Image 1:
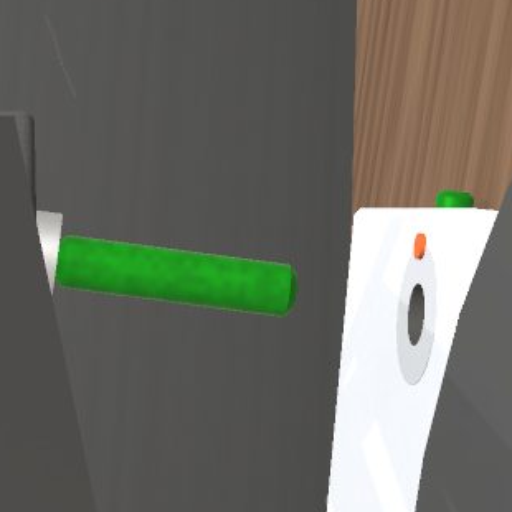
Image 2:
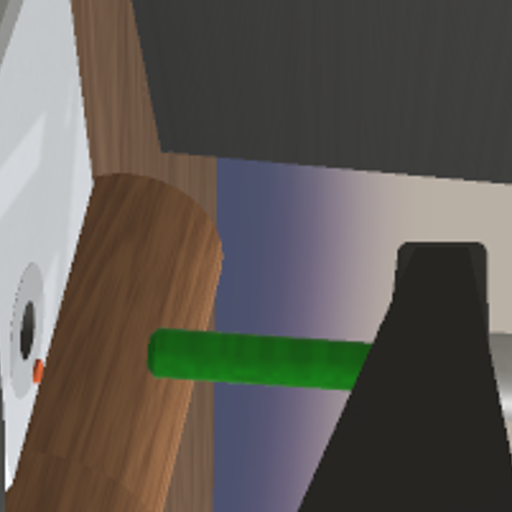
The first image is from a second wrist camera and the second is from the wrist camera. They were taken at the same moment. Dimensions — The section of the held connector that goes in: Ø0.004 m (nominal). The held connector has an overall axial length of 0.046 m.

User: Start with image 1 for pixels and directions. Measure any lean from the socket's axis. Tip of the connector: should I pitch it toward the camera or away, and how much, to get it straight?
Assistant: Away, 3°

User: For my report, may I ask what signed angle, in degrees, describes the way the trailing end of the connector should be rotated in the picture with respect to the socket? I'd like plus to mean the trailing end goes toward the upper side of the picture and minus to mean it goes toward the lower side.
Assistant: -2°

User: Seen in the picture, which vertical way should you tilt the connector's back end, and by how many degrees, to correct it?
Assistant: Down, 2°
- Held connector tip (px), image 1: (293, 291)
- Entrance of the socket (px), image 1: (416, 314)
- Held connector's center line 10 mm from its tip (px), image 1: (161, 274)
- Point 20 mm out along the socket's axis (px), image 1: (153, 289)
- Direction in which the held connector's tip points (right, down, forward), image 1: [0.99, 0.13, -0.02]
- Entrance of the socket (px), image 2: (27, 330)
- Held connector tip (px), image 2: (149, 352)
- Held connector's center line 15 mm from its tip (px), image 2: (339, 365)
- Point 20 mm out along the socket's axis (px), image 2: (282, 352)
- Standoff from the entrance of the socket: 9.5 mm
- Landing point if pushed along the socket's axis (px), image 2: (27, 341)
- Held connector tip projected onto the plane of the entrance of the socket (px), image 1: (418, 303)
